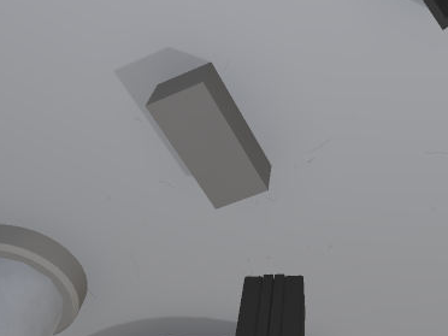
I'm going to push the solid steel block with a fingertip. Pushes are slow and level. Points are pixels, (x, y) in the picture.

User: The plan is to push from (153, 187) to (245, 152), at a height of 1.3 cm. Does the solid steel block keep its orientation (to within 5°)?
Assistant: No.
